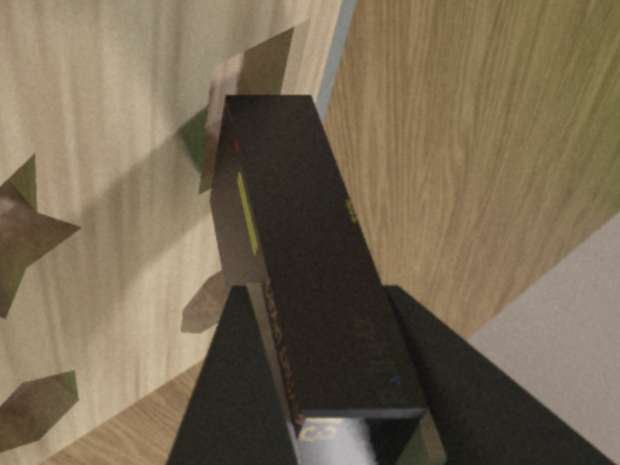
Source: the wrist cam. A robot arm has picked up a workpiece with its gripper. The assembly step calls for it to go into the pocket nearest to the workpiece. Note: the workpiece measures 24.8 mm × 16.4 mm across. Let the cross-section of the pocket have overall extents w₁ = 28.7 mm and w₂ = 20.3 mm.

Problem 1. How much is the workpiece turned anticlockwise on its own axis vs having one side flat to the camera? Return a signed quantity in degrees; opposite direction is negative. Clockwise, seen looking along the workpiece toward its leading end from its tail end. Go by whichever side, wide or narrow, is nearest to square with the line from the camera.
-22

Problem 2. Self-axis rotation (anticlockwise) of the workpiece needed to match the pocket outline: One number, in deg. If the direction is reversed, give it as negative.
6

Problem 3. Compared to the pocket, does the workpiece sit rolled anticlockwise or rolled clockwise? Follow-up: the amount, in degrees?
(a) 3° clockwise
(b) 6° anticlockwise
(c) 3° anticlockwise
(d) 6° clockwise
d

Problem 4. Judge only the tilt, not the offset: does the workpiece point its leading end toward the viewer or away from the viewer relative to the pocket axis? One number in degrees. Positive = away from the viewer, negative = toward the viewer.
29

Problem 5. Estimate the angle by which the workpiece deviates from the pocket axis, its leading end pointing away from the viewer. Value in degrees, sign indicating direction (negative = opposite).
29

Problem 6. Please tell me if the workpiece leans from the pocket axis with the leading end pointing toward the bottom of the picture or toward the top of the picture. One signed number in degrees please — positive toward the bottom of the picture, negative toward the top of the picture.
-18

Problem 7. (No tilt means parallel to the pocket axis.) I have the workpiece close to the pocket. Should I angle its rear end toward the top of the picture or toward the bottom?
Top

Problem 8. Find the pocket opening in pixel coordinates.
[250, 112]

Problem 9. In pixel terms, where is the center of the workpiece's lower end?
[256, 148]

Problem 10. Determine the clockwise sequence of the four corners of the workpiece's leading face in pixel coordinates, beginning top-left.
[228, 96], [305, 96], [281, 195], [212, 195]

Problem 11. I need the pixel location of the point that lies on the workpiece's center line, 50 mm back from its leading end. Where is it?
[304, 331]

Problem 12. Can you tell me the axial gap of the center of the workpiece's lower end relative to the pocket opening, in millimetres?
6.3 mm

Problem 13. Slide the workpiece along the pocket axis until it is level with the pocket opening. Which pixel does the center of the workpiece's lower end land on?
[236, 131]

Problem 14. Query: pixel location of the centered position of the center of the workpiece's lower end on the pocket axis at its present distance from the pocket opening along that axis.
[271, 130]
